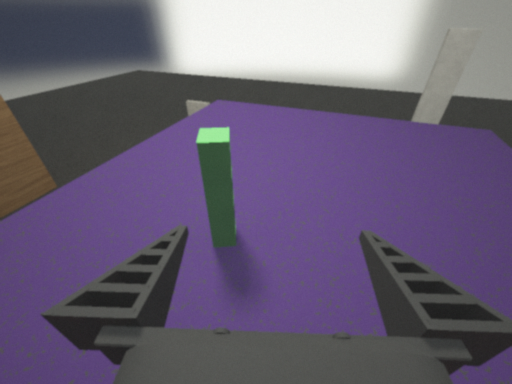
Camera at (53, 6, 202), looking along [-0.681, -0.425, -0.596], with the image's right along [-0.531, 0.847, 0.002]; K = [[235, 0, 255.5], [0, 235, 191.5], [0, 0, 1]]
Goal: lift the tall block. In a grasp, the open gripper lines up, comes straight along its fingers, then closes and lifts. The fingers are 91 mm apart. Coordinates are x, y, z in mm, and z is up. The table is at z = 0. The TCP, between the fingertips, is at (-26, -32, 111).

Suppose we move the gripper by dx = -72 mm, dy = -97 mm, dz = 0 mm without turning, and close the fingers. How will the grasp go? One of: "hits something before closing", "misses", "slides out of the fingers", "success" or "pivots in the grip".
success
